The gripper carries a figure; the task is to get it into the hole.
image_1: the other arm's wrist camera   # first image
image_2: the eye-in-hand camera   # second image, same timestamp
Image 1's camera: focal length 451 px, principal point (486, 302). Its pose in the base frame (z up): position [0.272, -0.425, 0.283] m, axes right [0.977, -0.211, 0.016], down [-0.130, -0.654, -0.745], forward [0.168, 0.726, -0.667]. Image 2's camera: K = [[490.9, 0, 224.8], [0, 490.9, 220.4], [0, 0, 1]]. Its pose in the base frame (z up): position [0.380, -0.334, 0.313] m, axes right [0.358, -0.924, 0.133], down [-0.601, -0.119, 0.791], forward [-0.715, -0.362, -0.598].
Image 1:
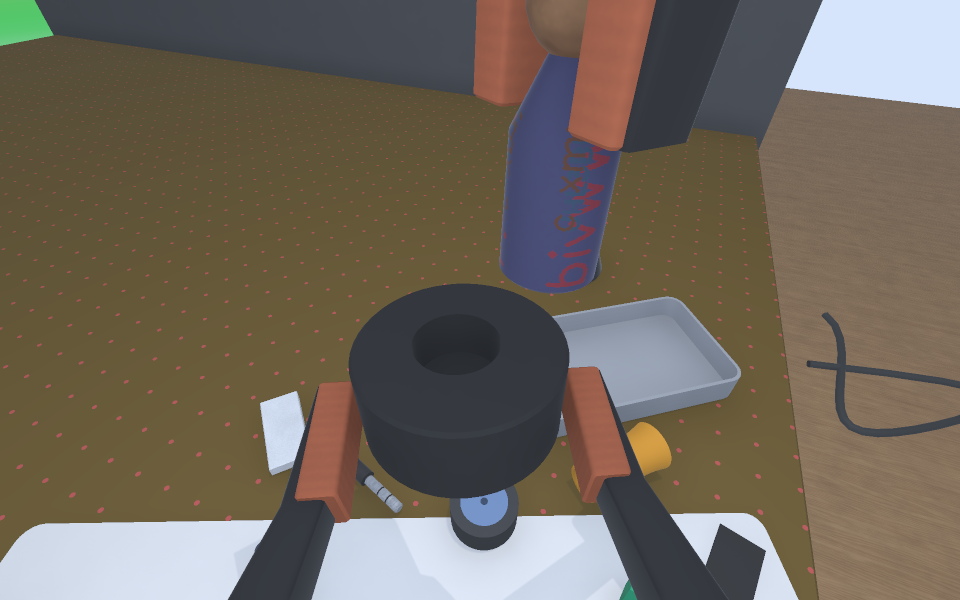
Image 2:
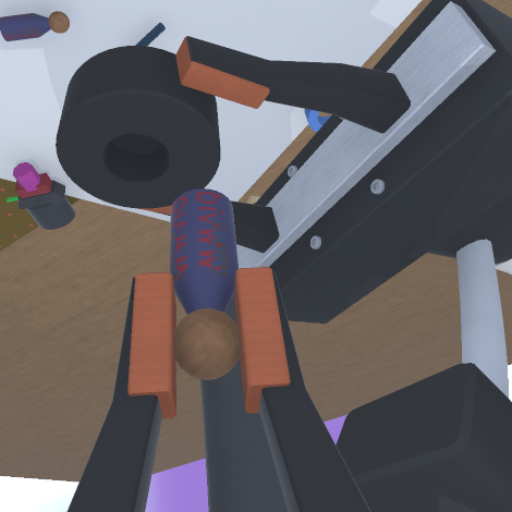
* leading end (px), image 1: (546, 268)
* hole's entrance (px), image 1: (456, 342)
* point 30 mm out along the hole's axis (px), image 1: (449, 213)
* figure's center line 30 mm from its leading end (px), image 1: (577, 53)
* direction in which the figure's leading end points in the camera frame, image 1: [-0.05, 0.81, 0.58]
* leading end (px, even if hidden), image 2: (201, 209)
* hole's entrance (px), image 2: (136, 159)
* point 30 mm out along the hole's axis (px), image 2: (130, 244)
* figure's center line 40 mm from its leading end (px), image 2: (208, 364)
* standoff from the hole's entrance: 25.9 mm
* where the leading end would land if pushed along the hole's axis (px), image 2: (198, 137)
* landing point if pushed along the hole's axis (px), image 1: (535, 381)
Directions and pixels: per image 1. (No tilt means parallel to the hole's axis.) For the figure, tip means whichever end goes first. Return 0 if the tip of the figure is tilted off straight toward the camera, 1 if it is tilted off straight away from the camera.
0
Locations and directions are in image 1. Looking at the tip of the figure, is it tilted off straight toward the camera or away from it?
Toward
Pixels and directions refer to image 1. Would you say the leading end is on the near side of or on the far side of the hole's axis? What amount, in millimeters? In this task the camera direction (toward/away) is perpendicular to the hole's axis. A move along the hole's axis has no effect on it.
near side, 10.7 mm
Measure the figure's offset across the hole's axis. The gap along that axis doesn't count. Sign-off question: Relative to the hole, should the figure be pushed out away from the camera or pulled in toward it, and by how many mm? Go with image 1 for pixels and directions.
Out away from the camera, 10.7 mm
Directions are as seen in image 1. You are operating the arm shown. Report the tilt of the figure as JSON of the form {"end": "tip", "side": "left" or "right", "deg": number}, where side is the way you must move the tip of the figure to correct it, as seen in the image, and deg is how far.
{"end": "tip", "side": "right", "deg": 3}
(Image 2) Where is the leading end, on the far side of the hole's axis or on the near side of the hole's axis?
near side
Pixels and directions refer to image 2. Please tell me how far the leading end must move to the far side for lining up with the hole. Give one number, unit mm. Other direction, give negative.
9.1
